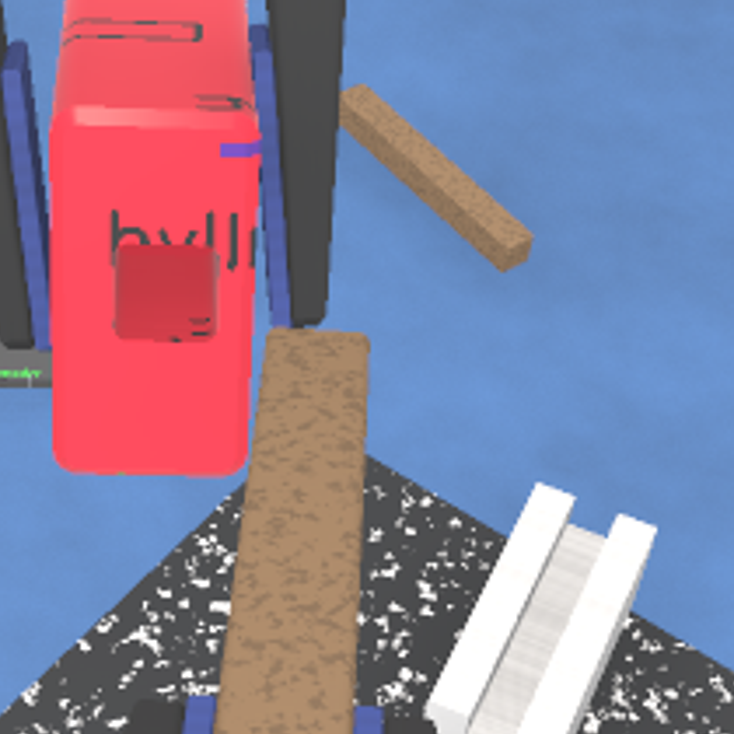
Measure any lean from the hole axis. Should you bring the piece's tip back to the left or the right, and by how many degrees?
The left, 5.5°

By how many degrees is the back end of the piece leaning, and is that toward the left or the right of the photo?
5.5°, toward the left.

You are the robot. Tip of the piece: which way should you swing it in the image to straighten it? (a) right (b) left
b

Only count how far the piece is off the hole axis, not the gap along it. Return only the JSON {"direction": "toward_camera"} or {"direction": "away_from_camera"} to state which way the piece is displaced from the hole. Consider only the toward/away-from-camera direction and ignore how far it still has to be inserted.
{"direction": "away_from_camera"}

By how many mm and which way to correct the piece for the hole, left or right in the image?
17 mm left
